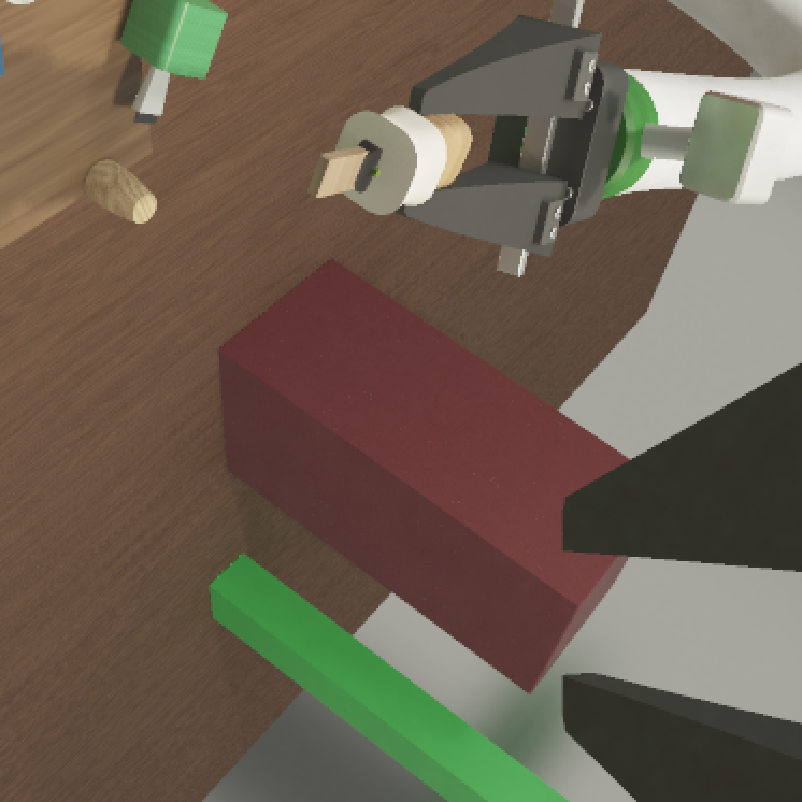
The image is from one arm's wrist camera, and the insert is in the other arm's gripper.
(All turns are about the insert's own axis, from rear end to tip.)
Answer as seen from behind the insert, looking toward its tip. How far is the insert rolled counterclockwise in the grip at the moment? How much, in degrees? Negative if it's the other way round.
+16

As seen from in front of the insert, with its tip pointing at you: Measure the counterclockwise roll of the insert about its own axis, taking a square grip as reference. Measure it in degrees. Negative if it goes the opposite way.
-16

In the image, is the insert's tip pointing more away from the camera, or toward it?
Toward

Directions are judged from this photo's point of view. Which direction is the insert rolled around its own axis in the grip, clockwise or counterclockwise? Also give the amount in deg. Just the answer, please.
Clockwise, 16°

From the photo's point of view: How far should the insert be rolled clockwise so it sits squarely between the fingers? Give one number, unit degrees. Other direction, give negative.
-16
